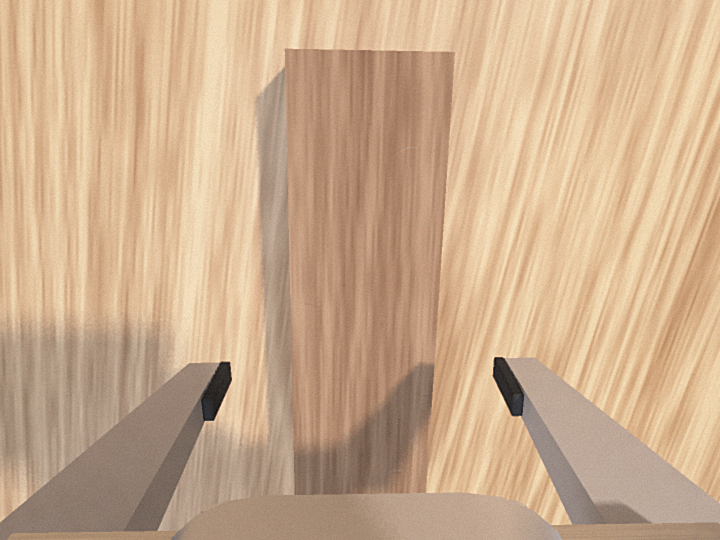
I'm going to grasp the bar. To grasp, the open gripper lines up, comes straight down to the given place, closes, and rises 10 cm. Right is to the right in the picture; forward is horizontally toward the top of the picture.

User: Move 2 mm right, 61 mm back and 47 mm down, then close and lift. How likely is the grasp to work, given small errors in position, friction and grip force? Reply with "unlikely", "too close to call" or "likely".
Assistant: likely

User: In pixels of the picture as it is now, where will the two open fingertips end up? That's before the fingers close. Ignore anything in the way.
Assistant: (278, 459) and (456, 456)
